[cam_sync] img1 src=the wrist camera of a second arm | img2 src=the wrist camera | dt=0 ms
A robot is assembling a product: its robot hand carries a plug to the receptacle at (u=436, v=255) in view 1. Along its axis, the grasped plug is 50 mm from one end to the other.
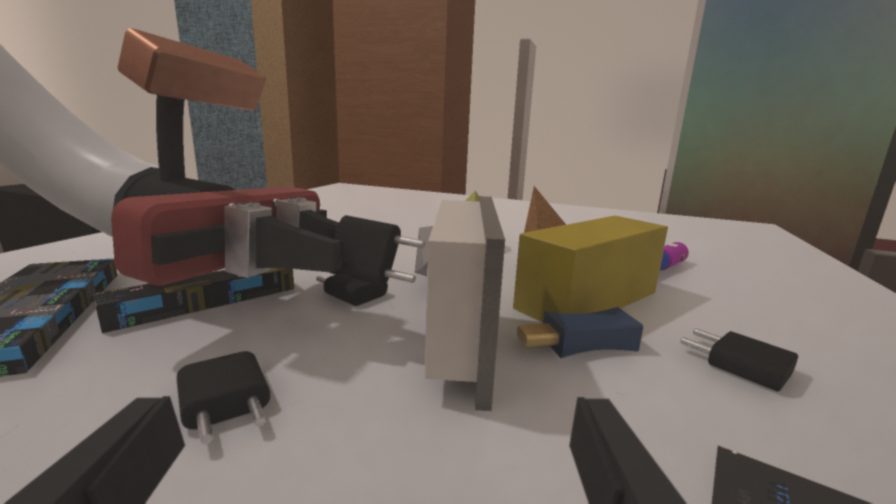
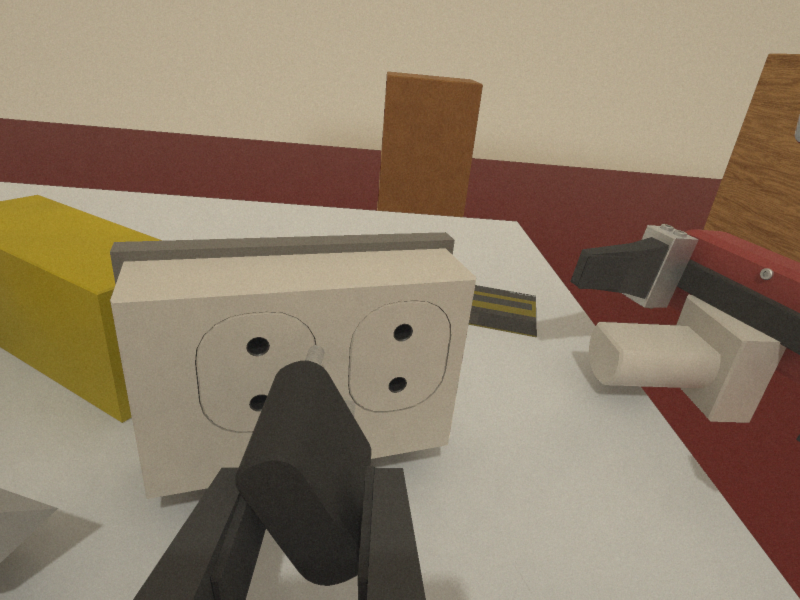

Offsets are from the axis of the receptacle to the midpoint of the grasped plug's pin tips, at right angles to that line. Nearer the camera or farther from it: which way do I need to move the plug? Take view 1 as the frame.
Farther from it.

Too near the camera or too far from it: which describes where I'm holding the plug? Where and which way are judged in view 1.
Too near the camera.

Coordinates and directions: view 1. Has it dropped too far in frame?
Yes

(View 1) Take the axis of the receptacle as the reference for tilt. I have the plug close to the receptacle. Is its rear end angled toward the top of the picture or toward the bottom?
Top

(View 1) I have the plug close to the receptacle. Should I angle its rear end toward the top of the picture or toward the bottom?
Bottom

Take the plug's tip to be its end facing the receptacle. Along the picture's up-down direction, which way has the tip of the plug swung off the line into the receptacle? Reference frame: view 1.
Downward

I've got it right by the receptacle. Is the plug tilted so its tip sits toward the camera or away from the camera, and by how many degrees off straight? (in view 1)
Tip toward the camera, 17°

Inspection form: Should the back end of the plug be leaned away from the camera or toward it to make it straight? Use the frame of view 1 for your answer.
The back end should be leaned 17° toward the camera.
